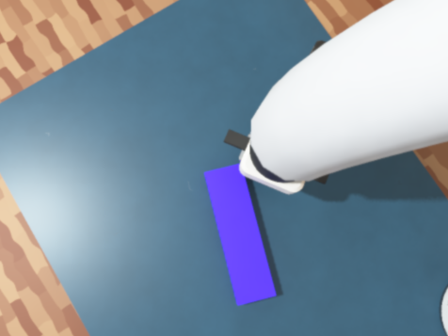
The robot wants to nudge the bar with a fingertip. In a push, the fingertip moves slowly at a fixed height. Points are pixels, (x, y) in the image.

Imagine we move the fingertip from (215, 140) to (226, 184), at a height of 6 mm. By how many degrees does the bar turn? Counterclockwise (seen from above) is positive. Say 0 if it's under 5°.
0
